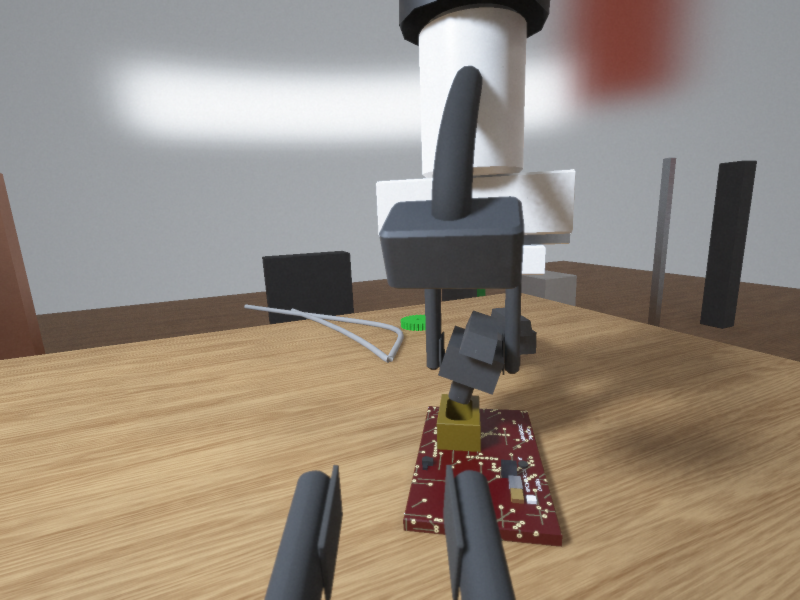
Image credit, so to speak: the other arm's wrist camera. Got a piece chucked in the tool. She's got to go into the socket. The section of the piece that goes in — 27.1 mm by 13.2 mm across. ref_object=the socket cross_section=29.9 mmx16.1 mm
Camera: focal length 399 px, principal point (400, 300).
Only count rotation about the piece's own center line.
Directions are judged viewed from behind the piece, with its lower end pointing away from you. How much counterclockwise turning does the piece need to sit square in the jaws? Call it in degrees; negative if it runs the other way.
0
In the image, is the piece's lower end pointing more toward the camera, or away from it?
away
